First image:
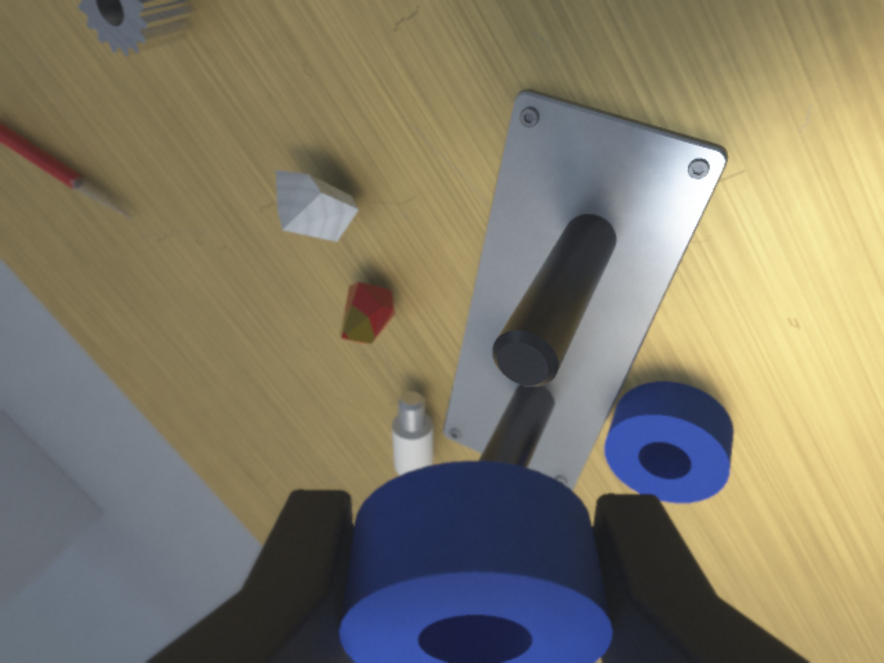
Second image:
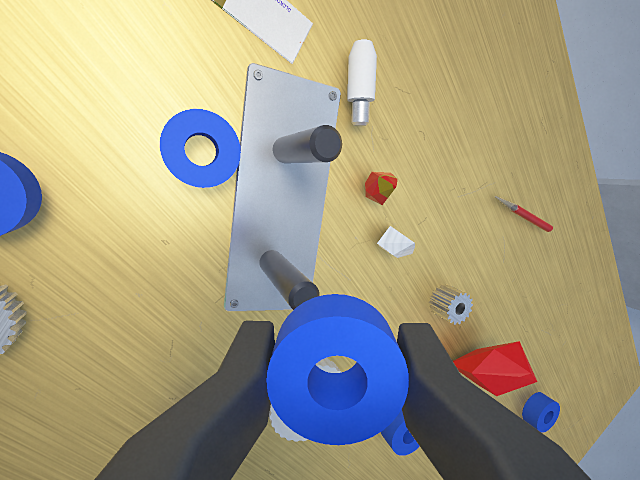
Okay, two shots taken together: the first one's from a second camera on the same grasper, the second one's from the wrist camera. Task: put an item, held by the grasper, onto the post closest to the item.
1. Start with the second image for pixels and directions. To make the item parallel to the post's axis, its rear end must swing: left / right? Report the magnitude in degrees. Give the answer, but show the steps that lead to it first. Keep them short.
Leading end at (335, 350)
10 mm back along its center line: (336, 369)
If it were straight, that would be at (350, 369)
The difference has a component of 13.5 px left
At about 3.39 px/mm, that's 13.5 / 3.39 = 4.0 mm
Its rear end leans asin(4.0 / 10) = 24° that way, so its leading end points right
Answer: right, 24°
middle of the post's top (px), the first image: (522, 364)
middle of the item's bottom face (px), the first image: (472, 533)
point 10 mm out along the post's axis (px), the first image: (505, 395)
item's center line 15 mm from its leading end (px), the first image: (474, 632)
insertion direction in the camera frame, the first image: [0.41, -0.55, 0.73]
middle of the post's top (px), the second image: (305, 298)
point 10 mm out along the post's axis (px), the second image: (314, 308)
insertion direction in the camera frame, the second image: [-0.39, -0.21, 0.90]
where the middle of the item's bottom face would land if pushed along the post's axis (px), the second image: (293, 299)
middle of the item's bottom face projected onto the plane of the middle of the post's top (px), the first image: (548, 373)

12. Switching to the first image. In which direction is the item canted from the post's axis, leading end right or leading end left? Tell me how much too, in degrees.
left, 23°

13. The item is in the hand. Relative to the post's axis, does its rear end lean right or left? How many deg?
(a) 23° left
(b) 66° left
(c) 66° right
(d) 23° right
d
